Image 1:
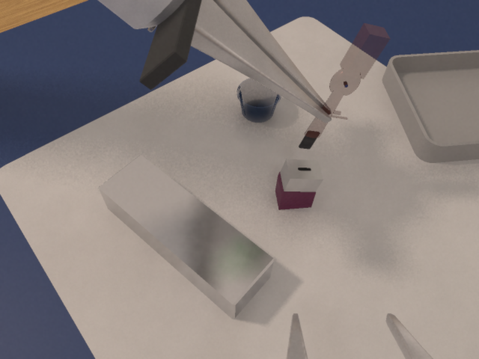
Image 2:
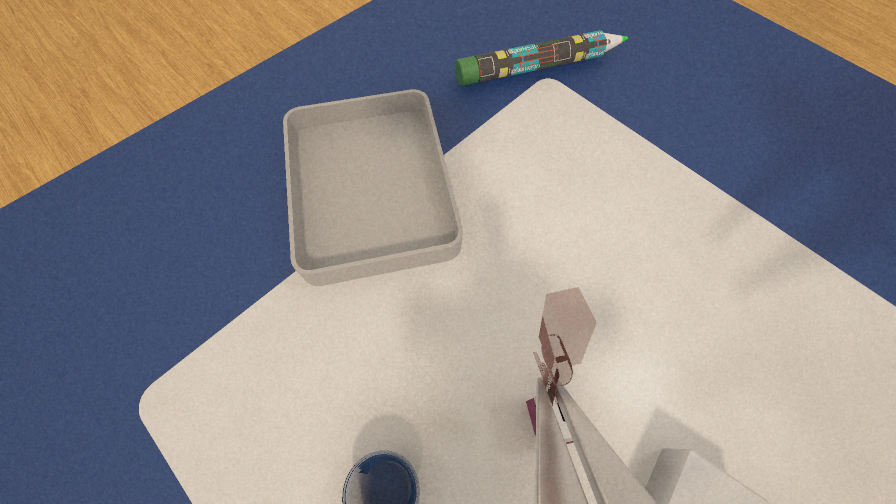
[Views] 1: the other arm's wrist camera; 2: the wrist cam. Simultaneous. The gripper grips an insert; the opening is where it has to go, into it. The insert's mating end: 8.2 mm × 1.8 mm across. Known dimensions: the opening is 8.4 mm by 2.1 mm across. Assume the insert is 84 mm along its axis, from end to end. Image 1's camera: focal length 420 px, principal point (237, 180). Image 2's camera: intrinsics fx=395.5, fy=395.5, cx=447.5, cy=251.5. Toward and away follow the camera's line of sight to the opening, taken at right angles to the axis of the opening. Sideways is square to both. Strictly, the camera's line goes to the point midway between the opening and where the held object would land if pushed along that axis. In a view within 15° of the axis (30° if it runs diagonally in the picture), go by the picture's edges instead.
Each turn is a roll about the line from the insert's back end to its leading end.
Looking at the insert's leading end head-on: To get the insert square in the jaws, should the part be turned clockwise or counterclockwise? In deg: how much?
Counterclockwise, 11 degrees
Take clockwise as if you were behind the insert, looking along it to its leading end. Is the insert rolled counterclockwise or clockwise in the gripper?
Counterclockwise
